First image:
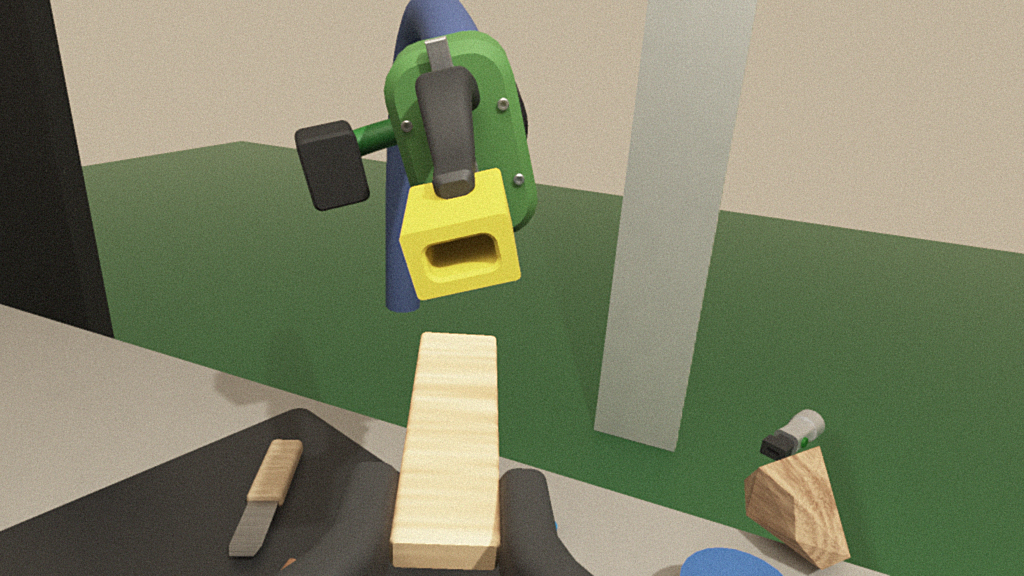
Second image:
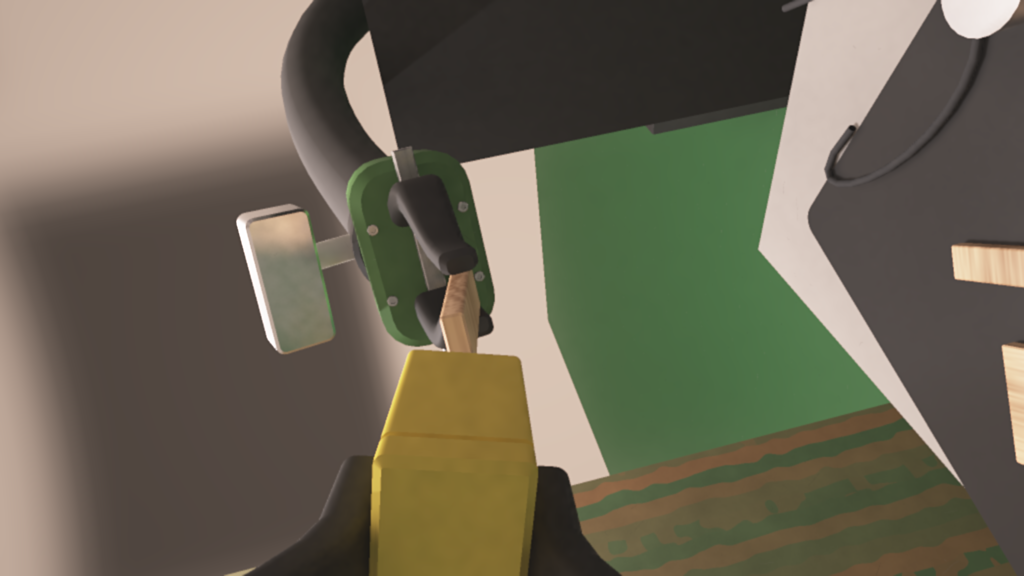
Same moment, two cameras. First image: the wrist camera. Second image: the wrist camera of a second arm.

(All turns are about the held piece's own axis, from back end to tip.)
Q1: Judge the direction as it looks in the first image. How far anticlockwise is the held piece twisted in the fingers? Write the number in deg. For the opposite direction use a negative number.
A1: 0.0

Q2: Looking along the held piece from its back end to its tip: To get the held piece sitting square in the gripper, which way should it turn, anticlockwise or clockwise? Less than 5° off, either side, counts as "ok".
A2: ok
